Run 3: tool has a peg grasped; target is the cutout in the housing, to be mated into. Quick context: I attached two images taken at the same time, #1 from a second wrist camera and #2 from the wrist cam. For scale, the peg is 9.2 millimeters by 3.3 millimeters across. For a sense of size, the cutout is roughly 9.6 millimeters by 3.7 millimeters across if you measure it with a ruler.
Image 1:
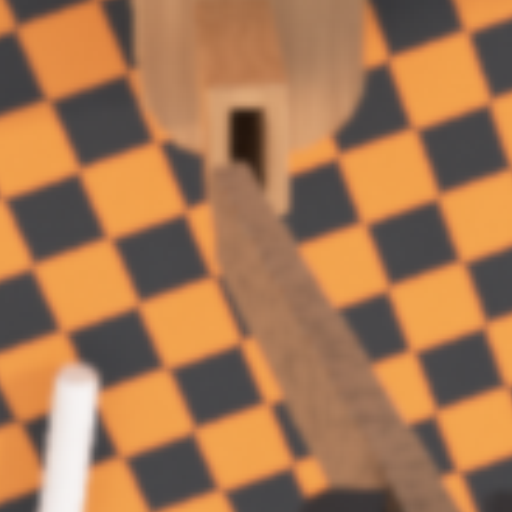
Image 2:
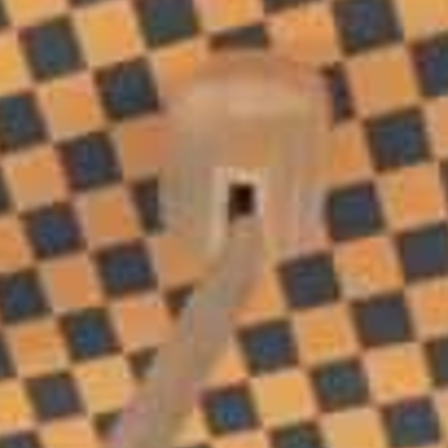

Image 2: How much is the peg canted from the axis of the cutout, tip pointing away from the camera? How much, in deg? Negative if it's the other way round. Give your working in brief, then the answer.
Tip at (249, 248)
30 mm back along its center line: (189, 357)
If it were straight, that would be at (227, 337)
The difference has a component of 30.6 px further from the camera
At about 8.07 px/mm, that's 30.6 / 8.07 = 3.8 mm
Its tail end leans asin(3.8 / 30) = 7° that way, so its tip points nearer to the camera
So: -7
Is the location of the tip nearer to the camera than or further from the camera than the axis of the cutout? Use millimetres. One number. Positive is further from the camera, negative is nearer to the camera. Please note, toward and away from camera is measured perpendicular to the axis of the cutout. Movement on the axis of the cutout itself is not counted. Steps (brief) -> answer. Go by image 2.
Image 2: tip at (249, 248), cutout at (240, 216)
Image 1: tip at (230, 213), cutout at (248, 152)
Let g be the gap along the axis, d the offset away from image 2's camera, and s the offset to the right in image 2
s ≈ 2.3 mm
In image 2 it looks 3.6 mm out along the axis: 0.33 g + 0.94 d - 0.01 s = 3.6
In image 1 it looks 5.1 mm out along the axis: 0.43 g - 0.86 d - 0.27 s = 5.1
Solving: g = 12.3 mm, d = -0.5 mm
So: -0.5
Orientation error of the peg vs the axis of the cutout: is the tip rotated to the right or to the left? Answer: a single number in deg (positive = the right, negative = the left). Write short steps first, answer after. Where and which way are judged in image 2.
Tip at (249, 248)
30 mm back along its center line: (189, 357)
If it were straight, that would be at (227, 337)
The difference has a component of 32.3 px to the left
At about 8.86 px/mm, that's 32.3 / 8.86 = 3.6 mm
Its tail end leans asin(3.6 / 30) = 7° that way, so its tip points to the right
So: 7
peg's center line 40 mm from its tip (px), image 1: (340, 409)
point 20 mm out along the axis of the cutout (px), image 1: (262, 250)
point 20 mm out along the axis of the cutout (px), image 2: (226, 267)
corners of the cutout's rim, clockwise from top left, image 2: (228, 182), (255, 183), (251, 250), (225, 248)
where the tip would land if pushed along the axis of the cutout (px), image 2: (257, 217)
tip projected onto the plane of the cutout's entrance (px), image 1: (223, 154)
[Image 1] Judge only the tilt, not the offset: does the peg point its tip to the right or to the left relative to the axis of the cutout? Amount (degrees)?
left, 9°
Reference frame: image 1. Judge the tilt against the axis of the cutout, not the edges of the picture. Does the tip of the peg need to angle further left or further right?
Further right
